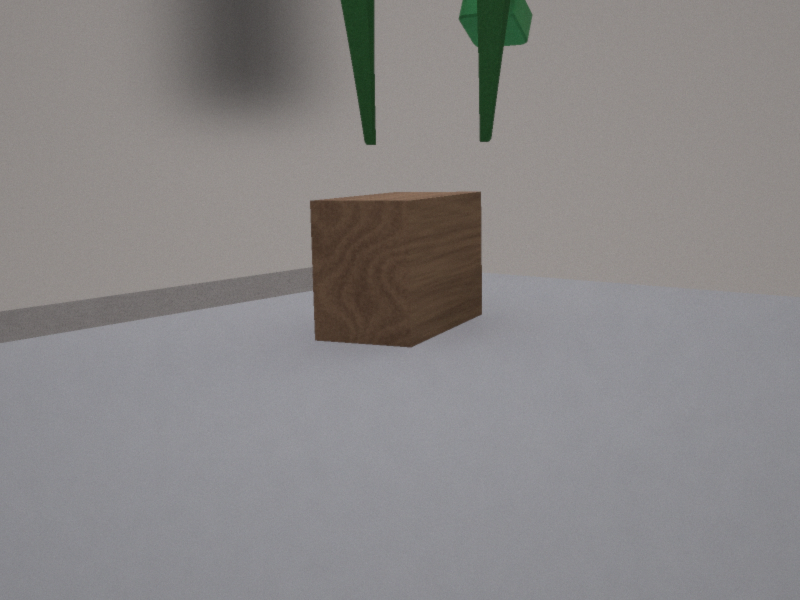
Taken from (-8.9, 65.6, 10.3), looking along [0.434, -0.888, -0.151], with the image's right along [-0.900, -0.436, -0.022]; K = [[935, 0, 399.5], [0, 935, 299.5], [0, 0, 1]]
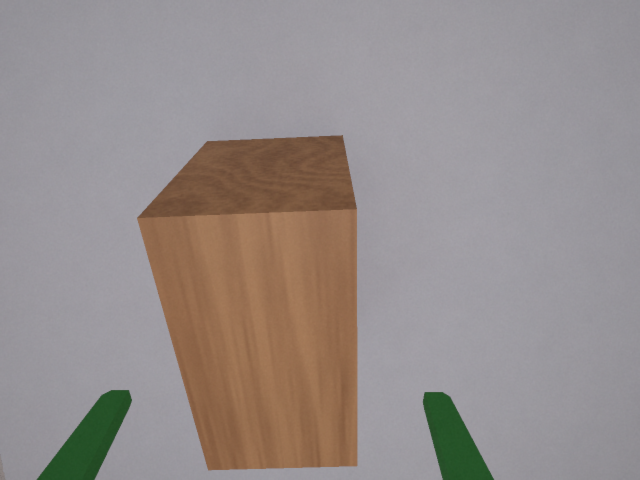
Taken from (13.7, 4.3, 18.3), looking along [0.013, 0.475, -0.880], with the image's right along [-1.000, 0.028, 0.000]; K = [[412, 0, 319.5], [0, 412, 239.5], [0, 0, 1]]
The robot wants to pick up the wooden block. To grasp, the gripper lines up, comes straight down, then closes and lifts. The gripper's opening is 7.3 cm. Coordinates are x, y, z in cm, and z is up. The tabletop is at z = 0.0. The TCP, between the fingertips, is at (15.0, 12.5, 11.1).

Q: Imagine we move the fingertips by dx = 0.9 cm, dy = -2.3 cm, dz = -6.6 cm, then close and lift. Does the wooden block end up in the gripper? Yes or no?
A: Yes

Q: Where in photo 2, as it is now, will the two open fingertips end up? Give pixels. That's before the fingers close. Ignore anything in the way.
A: (163, 203) and (364, 205)

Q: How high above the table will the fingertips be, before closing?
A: 4.5 cm
